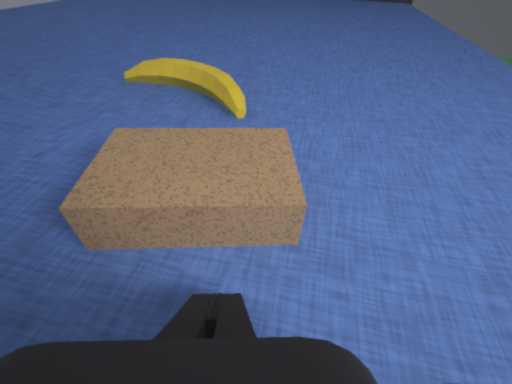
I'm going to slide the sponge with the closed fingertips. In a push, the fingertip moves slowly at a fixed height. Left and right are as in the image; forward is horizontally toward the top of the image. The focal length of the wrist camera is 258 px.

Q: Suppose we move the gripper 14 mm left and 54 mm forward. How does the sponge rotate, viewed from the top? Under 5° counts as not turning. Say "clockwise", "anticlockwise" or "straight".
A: straight

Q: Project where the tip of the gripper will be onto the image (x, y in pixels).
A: (200, 202)

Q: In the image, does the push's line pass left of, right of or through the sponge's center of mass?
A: Through it

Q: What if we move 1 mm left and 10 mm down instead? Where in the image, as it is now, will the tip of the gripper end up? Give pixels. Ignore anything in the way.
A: (216, 322)

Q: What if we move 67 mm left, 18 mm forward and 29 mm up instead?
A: (9, 213)

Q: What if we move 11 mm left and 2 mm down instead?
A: (187, 314)
